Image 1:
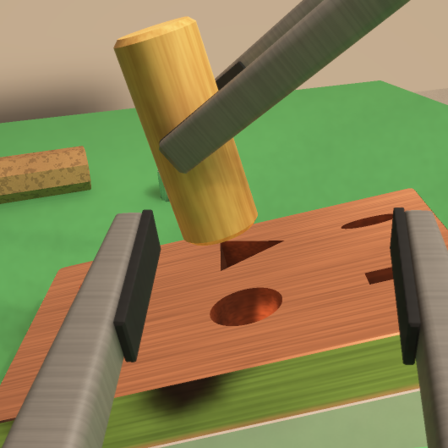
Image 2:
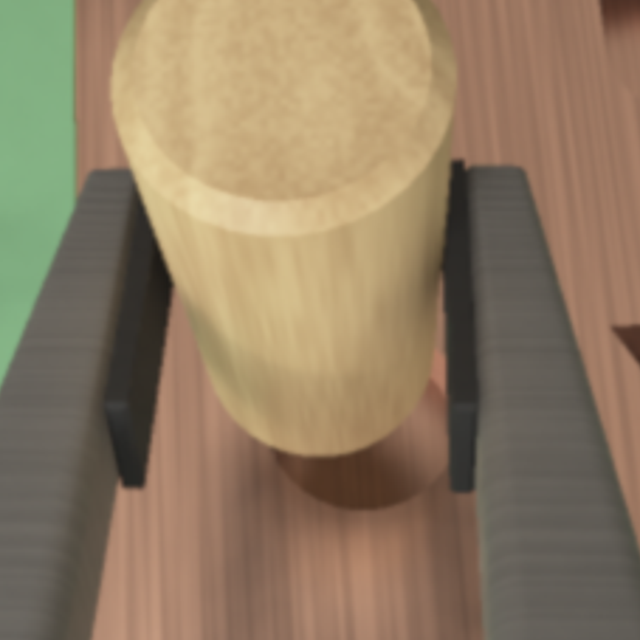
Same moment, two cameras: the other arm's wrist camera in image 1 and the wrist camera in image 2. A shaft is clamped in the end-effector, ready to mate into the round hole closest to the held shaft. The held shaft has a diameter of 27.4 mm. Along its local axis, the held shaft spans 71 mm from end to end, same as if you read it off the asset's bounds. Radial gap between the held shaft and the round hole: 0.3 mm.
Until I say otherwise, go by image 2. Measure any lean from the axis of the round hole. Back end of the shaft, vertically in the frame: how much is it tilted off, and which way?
4.1°, up
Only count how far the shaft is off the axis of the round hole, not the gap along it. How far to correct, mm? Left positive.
-4.3 mm
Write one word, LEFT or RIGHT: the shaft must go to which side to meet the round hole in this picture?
RIGHT
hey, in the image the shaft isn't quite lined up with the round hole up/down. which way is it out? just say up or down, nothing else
up
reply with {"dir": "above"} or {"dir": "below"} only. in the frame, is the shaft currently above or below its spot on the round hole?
{"dir": "above"}
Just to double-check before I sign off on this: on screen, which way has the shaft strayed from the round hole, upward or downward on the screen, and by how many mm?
Upward, 0.8 mm
